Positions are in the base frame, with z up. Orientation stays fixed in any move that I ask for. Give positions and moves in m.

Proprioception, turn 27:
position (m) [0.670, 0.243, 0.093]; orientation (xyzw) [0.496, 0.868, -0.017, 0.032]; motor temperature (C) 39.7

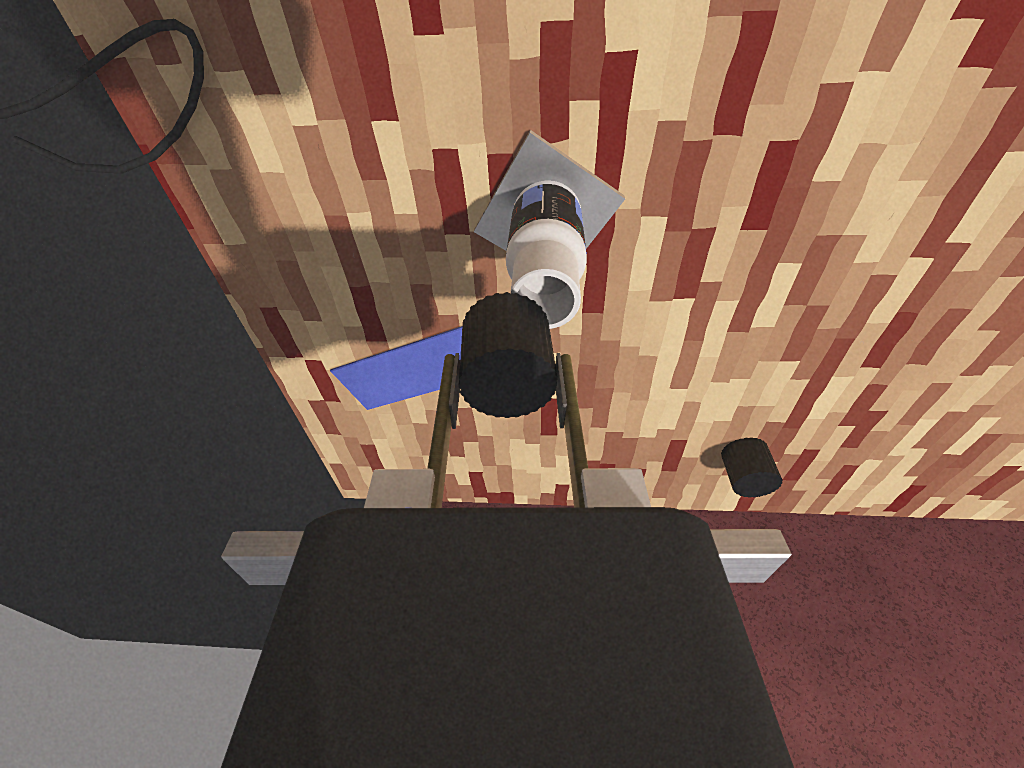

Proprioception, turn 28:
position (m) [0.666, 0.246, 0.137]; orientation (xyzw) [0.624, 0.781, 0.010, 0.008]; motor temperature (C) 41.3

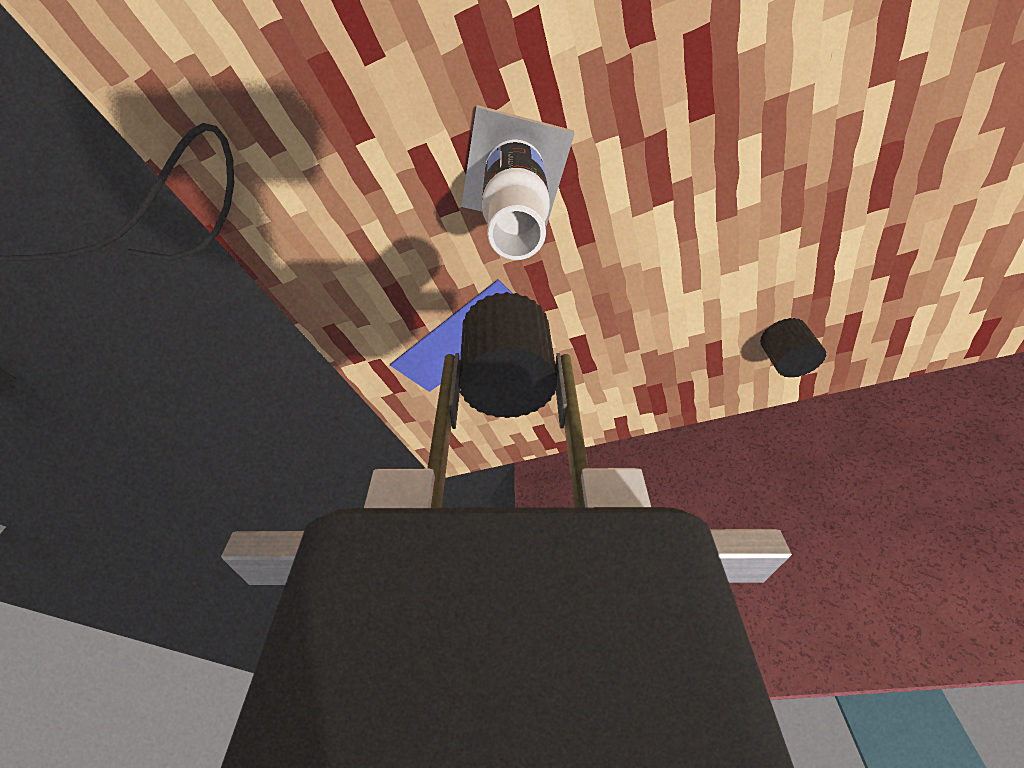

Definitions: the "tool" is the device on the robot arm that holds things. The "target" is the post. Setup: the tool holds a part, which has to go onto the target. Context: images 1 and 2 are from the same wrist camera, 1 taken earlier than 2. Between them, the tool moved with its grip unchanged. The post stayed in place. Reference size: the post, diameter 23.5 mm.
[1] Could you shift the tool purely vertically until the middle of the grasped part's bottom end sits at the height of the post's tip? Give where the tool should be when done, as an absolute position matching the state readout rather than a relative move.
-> [0.666, 0.246, 0.089]
